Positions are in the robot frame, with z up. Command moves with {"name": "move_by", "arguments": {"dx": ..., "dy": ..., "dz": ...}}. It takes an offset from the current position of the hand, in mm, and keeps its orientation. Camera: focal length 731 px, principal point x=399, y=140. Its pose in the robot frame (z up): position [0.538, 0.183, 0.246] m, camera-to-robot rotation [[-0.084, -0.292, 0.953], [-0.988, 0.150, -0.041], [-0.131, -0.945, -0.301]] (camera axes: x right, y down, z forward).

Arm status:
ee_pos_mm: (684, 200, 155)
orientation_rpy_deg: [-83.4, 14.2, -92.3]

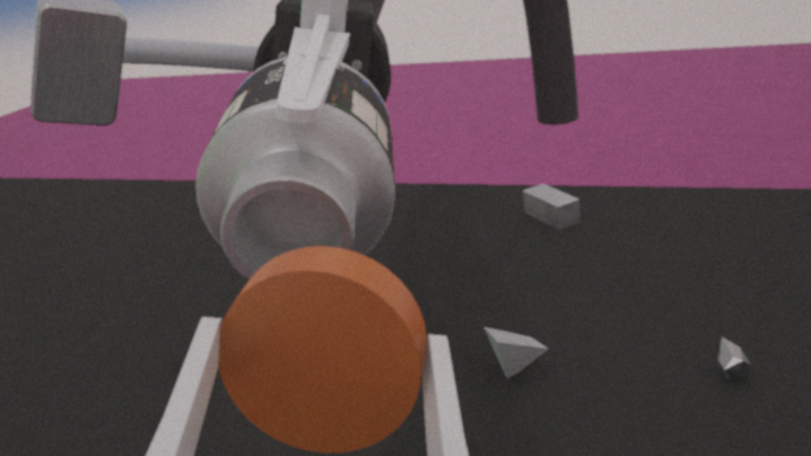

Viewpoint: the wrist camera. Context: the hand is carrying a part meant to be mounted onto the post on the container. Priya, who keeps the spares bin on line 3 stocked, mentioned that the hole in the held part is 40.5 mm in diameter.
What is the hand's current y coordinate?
200 mm
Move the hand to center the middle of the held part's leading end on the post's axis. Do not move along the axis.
{"name": "move_by", "arguments": {"dx": 1, "dy": 15, "dz": 0}}
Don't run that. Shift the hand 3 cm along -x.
{"name": "move_by", "arguments": {"dx": -30, "dy": 0, "dz": 0}}
